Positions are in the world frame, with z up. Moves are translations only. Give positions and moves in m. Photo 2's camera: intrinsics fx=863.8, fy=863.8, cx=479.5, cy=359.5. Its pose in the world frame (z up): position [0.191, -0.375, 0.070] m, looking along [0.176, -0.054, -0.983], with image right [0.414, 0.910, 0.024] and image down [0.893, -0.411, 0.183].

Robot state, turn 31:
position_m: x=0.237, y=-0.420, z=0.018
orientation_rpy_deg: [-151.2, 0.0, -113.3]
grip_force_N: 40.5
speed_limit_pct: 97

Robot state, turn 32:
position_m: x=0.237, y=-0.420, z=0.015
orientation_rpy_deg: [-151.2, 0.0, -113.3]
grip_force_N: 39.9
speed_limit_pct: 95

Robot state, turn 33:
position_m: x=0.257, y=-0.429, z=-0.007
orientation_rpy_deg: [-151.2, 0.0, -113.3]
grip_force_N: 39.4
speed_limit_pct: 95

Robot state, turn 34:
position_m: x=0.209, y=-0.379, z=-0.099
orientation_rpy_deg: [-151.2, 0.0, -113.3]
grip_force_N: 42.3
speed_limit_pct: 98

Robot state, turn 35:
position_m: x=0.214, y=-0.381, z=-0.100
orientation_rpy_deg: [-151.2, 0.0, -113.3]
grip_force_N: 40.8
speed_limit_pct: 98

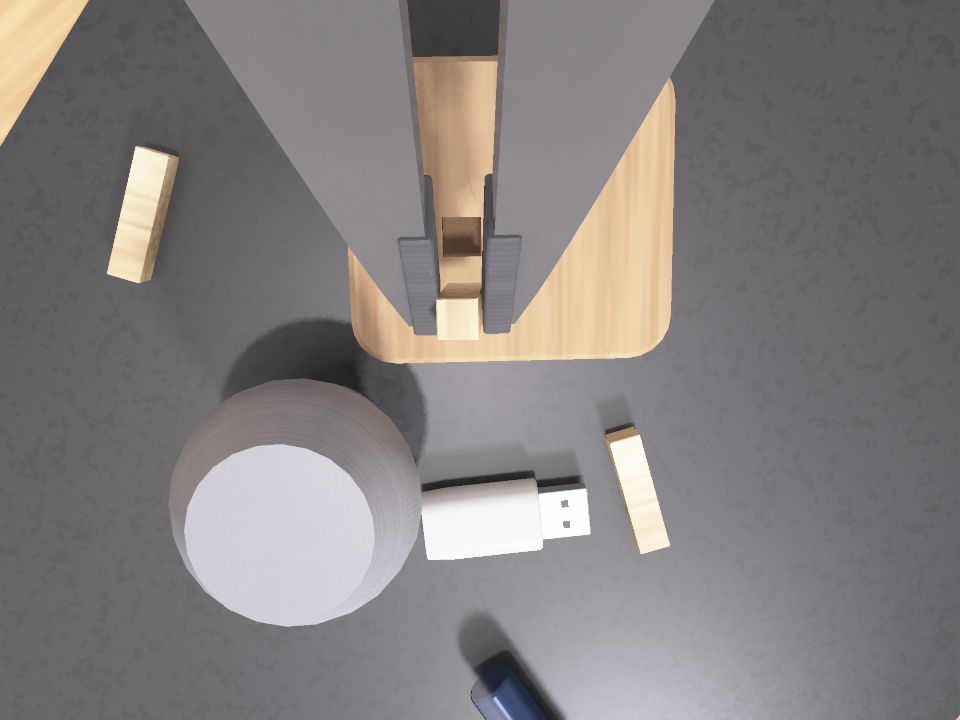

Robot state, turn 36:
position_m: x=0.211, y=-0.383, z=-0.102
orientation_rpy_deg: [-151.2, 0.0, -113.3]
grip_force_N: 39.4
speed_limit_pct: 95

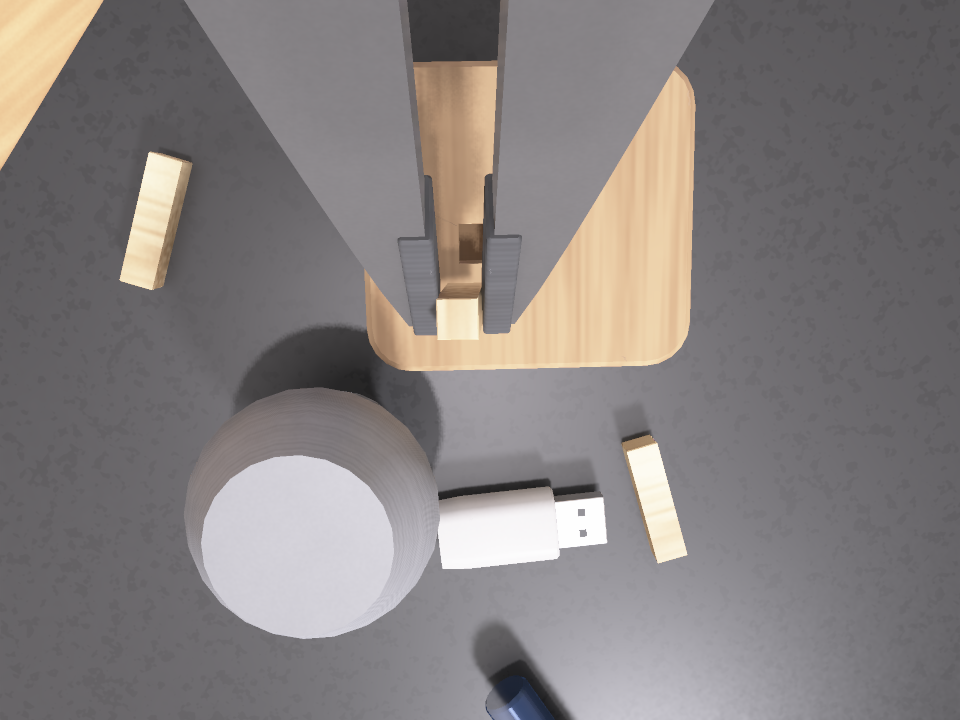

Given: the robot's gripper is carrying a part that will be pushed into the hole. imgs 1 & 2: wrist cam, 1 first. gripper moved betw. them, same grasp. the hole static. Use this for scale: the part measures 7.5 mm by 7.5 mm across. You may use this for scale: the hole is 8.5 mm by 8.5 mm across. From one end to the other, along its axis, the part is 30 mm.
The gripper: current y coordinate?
-0.383 m
